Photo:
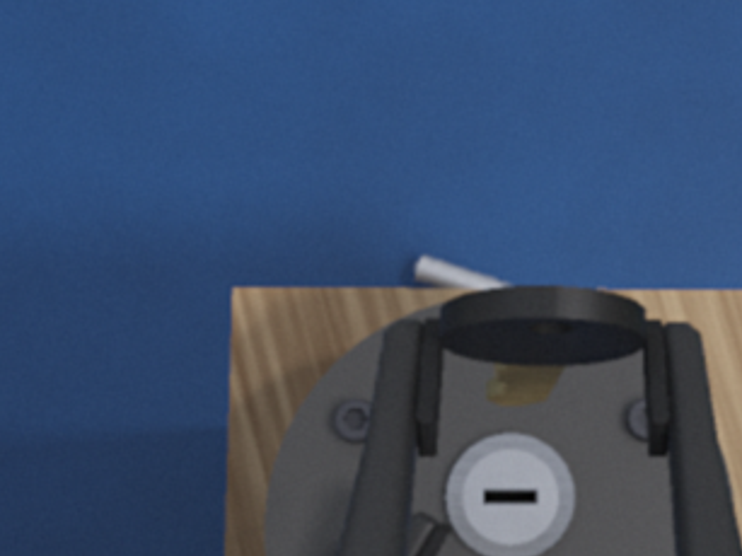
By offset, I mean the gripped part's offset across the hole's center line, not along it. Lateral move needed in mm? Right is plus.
1.8 mm
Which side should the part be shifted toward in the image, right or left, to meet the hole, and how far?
Right, 1.8 mm
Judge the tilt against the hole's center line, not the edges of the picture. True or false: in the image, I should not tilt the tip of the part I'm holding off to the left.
True
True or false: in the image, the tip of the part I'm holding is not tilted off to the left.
False
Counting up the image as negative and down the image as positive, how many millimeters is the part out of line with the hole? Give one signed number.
-3.9 mm
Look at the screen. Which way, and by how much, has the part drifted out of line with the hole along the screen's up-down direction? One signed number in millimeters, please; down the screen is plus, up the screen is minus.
-3.9 mm
